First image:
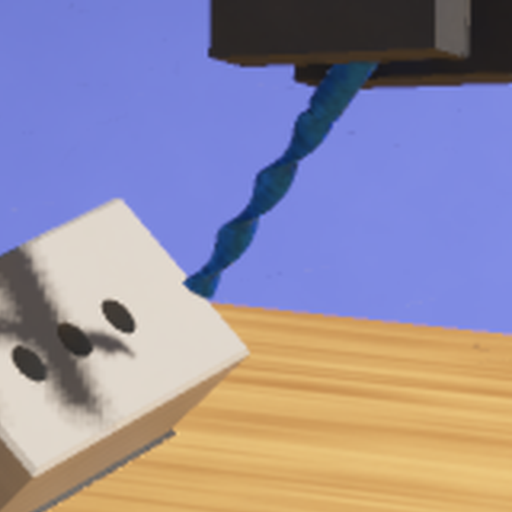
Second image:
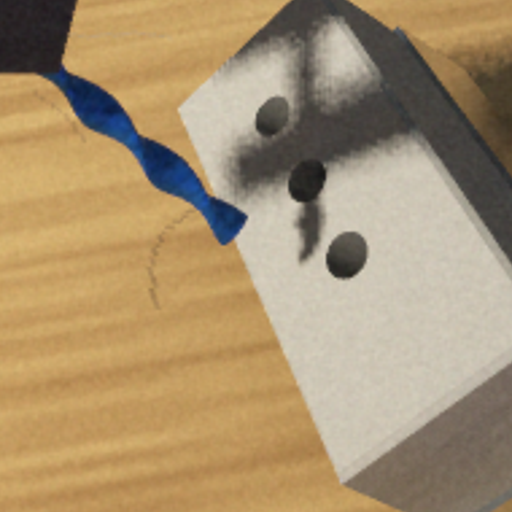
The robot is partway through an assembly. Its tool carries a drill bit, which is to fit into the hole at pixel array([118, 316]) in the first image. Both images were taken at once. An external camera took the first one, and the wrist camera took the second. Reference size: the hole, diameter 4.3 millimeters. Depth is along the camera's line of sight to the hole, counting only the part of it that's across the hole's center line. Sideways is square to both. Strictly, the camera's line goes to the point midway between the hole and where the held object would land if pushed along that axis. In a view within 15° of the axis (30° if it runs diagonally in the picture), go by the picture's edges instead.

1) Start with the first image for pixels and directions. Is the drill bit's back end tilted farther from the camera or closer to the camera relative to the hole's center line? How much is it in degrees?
Closer, 11 degrees
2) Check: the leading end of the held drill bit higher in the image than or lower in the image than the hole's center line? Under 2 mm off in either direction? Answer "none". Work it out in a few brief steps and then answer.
Leading end at [197, 289], hole at [118, 316]
Gap along the axis ≈ 9.5 mm
Pushed straight in, it lands at [137, 348]
Its miss has a component of 36.2 px down in the image
Scale that way ≈ 10.21 px/mm
Offset = 36.2 / 10.21 = 3.5 mm
So: Lower
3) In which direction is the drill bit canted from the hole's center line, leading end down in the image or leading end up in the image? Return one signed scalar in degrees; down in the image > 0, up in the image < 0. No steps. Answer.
8
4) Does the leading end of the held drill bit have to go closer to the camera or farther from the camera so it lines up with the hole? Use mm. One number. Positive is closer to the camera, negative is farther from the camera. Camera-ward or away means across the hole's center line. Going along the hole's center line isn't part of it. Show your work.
The first image: leading end at [197, 289], hole at [118, 316]
The second image: leading end at [234, 230], hole at [346, 255]
Let g be the gap along the axis, d the offset away from the first image's camera, and s the offset downward in the first image
s ≈ 3.5 mm
In the first image it looks 7.2 mm out along the axis: 0.85 g + 0.52 d = 7.2
In the second image it looks 8.6 mm out along the axis: 0.68 g - 0.69 d + 0.24 s = 8.6
Solving: g = 9.6 mm, d = -1.8 mm
So: -1.8
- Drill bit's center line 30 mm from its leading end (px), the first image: [336, 91]
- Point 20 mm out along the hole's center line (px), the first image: [244, 191]
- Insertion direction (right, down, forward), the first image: [-0.59, 0.63, 0.51]
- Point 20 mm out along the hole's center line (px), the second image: [181, 163]
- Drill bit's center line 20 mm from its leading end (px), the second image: [69, 85]
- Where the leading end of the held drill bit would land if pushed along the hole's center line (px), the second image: [309, 270]
